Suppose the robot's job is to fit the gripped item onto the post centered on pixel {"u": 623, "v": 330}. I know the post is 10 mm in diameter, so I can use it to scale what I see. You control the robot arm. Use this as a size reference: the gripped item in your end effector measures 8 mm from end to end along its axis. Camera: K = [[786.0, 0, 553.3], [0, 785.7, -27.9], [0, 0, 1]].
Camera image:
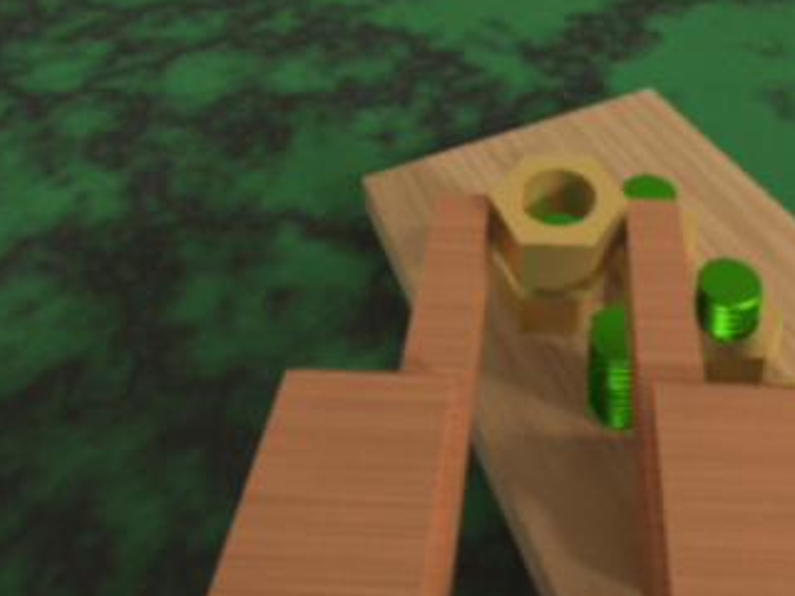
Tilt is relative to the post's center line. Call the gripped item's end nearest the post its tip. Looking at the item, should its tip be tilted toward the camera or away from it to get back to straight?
toward
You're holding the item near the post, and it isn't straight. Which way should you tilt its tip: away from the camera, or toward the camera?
toward
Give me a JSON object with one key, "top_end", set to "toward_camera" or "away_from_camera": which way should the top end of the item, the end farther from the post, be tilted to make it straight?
{"top_end": "away_from_camera"}
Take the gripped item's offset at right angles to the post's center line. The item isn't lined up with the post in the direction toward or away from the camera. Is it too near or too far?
Too far
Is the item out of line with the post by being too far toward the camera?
No
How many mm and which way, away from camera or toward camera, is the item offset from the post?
2.2 mm away from the camera.
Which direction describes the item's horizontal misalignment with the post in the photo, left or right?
Left
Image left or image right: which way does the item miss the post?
Image left
